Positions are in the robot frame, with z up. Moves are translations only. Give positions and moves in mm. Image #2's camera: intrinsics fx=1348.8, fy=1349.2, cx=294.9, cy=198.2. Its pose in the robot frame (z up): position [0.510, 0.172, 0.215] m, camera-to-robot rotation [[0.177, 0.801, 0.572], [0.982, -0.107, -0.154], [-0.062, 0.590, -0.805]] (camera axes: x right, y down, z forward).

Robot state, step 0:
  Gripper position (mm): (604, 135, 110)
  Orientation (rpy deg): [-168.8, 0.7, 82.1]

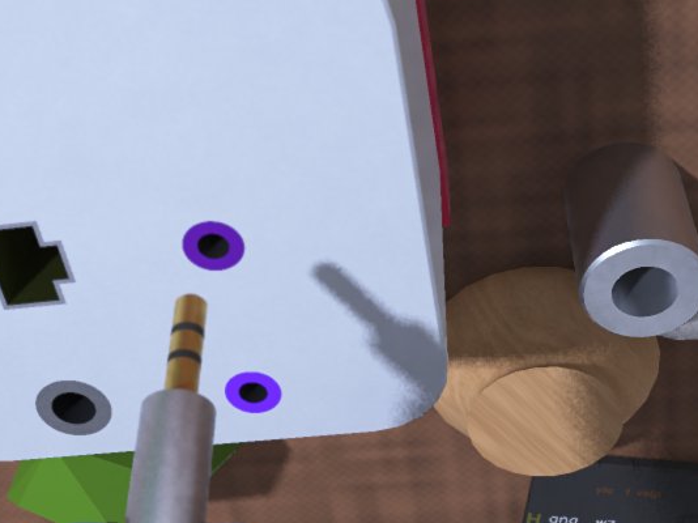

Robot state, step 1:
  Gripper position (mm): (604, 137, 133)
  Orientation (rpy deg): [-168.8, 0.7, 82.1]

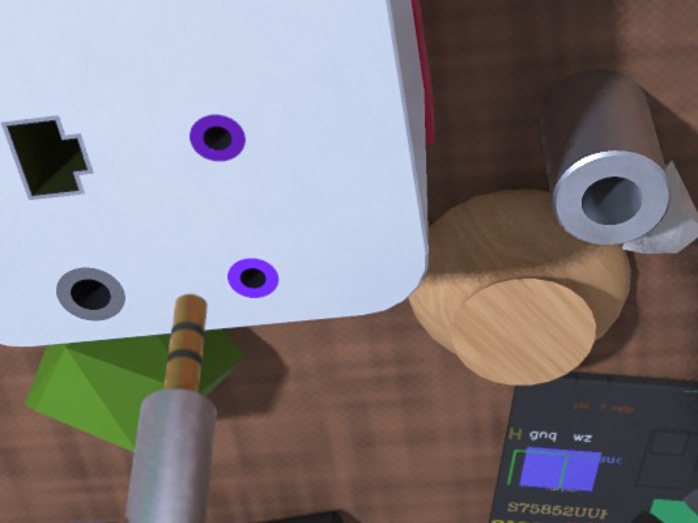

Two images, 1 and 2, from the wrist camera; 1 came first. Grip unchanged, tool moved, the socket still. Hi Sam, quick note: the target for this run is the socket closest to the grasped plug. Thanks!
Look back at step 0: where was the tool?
(604, 135, 110)
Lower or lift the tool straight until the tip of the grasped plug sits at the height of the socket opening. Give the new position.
(604, 137, 89)
